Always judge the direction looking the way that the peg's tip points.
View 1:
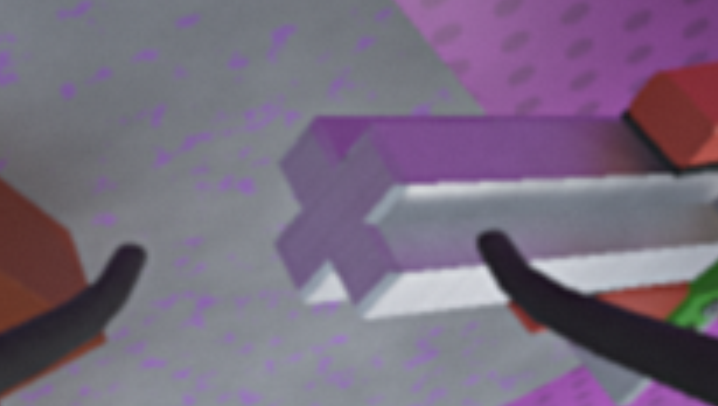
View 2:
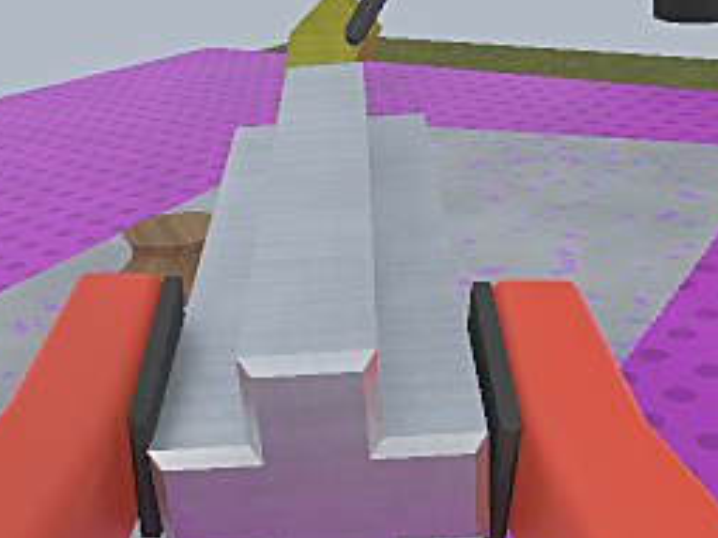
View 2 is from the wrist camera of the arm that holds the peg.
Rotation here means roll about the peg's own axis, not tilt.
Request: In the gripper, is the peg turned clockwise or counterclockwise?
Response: counterclockwise

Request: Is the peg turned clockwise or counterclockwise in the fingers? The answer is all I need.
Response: counterclockwise
